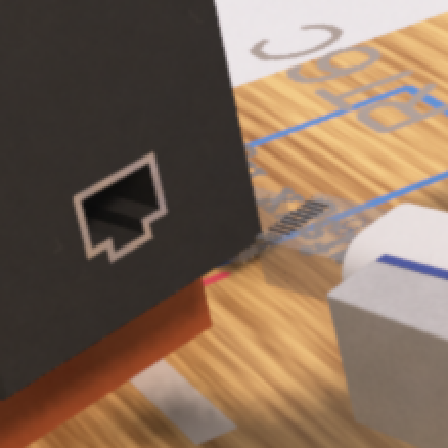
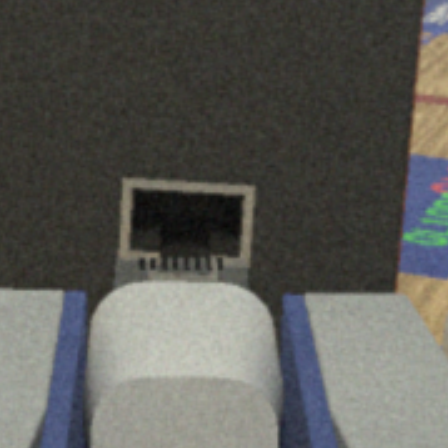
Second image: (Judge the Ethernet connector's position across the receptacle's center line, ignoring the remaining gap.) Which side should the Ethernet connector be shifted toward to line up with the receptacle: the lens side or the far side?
the far side

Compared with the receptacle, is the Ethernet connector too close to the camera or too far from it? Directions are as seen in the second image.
Too close

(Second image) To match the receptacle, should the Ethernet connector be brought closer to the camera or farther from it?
Farther

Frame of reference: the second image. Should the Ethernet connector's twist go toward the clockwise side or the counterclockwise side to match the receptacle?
clockwise

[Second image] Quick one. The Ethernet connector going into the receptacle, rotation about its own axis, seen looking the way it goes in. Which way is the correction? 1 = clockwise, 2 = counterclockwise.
1

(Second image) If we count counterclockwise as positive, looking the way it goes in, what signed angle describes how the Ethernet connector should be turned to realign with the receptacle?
-2°
